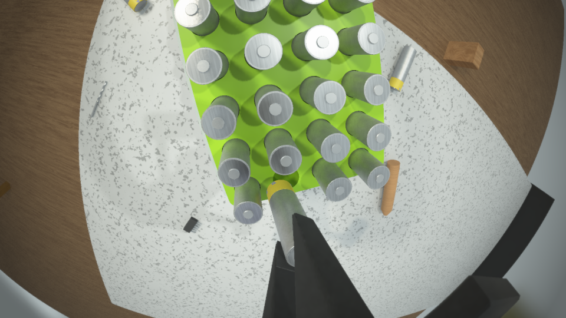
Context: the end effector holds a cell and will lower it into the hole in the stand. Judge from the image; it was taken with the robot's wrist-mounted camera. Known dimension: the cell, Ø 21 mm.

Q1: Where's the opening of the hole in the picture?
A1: (286, 178)
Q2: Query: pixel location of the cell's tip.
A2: (279, 191)
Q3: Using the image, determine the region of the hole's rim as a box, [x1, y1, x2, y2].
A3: [273, 166, 299, 189]
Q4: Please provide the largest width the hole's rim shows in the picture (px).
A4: 27
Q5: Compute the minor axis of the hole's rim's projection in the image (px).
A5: 23
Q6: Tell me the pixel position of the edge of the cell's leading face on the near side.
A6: (276, 180)
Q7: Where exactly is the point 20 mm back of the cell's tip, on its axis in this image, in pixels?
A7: (285, 205)
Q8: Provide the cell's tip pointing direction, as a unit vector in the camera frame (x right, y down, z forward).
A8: [-0.23, -0.36, 0.90]
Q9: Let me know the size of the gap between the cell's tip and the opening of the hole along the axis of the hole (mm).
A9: 12.6
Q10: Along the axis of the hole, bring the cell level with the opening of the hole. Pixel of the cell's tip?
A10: (277, 183)
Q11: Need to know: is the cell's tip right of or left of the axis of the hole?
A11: Left
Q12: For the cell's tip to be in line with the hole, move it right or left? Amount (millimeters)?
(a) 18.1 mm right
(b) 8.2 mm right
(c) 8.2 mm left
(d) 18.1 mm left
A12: b
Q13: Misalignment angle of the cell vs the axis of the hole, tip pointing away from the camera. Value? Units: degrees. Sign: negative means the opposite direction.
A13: 1
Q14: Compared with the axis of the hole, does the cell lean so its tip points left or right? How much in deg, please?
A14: 3° left
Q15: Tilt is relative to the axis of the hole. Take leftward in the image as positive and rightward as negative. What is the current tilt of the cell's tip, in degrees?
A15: 3°
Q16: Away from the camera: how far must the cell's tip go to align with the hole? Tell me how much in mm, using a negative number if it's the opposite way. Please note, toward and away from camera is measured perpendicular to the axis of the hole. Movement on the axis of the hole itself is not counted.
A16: -2.0
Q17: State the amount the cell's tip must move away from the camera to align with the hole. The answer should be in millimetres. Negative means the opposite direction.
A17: -2.0
